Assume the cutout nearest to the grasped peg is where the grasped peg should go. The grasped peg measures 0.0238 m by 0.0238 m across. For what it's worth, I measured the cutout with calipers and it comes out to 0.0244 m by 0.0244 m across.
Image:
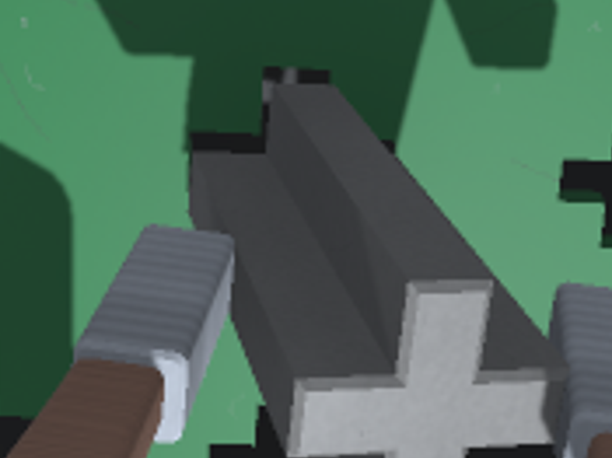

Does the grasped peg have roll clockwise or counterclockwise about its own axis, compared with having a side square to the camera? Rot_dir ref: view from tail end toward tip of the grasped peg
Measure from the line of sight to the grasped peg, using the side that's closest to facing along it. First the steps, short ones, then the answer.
Across its tip, its midline runs from (195, 180) to (383, 180)
Square to the camera, that would run from (208, 231) to (374, 130)
So it's rolled about 34° clockwise
Answer: Clockwise
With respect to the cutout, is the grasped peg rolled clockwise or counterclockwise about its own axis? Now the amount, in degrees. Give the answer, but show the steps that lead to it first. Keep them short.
Across its tip, its midline runs from (195, 180) to (383, 180)
Matched to the cutout, that would run from (195, 184) to (384, 176)
So it's rolled about 3° clockwise
Answer: 3 degrees clockwise
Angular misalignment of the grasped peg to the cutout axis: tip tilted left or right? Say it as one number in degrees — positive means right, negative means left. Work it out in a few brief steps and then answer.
Tip at (291, 180)
50 mm back along its center line: (430, 409)
If it were straight, that would be at (284, 411)
The difference has a component of 147.1 px right
At about 12.28 px/mm, that's 147.1 / 12.28 = 12.0 mm
Its tail end leans asin(12.0 / 50) = 14° that way, so its tip points left
Answer: -14
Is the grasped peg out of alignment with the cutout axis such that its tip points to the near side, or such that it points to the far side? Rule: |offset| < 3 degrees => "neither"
neither
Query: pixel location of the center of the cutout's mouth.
(291, 167)
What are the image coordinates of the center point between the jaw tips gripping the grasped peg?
(391, 295)
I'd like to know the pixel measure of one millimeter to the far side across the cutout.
7.9
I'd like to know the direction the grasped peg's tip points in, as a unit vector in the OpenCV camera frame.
[-0.27, -0.32, 0.91]
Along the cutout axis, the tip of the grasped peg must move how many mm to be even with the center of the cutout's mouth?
4.2 mm
